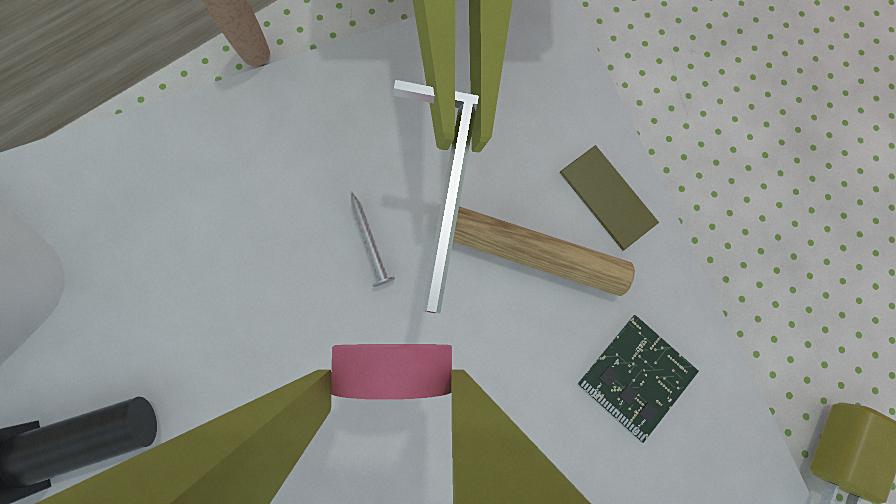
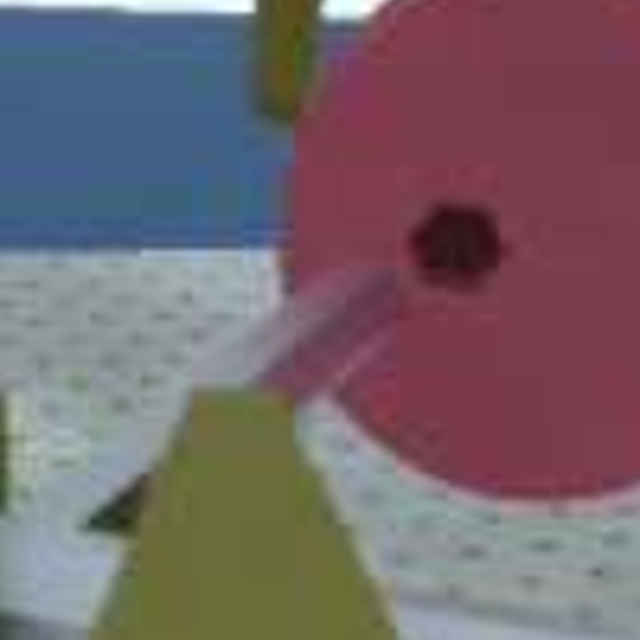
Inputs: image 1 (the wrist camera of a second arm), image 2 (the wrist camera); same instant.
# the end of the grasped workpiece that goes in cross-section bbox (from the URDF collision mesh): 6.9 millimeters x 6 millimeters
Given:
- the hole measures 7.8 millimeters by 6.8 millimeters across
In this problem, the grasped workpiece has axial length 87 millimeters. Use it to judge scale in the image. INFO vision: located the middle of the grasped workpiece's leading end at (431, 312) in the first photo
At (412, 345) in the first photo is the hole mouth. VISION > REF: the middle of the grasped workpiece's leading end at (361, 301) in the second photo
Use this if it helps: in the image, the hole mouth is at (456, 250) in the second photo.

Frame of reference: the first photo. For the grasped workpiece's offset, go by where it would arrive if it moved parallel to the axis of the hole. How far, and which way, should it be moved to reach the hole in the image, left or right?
6.8 mm left

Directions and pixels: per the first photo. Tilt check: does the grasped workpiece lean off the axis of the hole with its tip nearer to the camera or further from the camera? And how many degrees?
1° further

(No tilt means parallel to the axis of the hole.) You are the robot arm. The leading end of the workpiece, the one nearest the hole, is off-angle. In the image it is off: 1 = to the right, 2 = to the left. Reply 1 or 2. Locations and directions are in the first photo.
2

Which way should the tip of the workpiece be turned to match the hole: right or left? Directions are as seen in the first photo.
Right

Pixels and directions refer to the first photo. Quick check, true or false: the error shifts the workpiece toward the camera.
False

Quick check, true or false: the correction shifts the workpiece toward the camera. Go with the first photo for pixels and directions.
True

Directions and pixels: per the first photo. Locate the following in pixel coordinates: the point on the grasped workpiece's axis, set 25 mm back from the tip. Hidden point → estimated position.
(442, 246)

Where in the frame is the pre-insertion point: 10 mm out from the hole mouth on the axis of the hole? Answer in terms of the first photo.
(412, 317)

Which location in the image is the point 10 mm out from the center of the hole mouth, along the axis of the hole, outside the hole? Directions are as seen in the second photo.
(457, 276)

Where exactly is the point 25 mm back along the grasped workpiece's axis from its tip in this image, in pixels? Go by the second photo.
(288, 364)

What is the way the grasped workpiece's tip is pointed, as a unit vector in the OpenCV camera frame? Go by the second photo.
[0.15, 0.04, 0.99]

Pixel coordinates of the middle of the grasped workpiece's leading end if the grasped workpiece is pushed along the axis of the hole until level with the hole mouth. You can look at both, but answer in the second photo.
(366, 269)

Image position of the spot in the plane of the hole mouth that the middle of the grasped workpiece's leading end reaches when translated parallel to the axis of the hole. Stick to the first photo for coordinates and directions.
(430, 344)
